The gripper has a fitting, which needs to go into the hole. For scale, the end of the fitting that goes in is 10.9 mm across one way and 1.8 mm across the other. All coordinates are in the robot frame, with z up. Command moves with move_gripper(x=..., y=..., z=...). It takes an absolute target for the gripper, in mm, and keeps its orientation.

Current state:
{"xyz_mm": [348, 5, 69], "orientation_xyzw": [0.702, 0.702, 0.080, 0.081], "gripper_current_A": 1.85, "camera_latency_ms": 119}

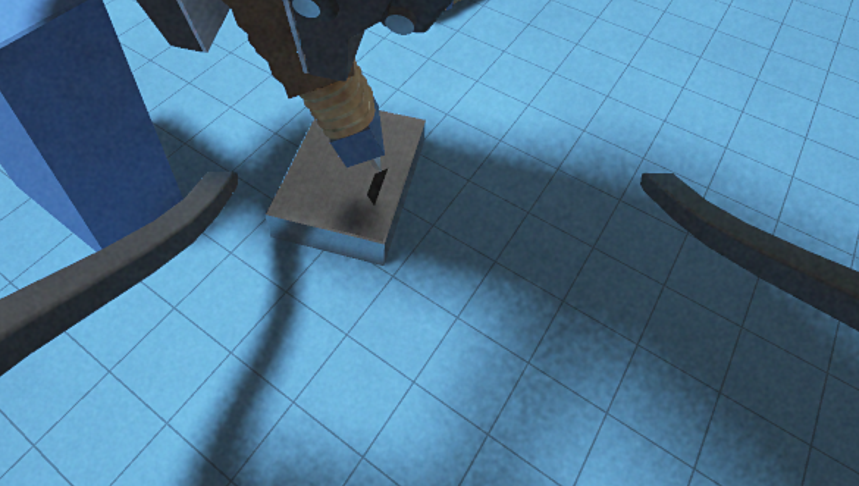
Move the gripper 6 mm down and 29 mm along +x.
move_gripper(x=377, y=5, z=63)
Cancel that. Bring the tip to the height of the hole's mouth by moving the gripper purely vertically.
move_gripper(x=348, y=5, z=57)
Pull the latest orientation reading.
[0.702, 0.702, 0.080, 0.081]
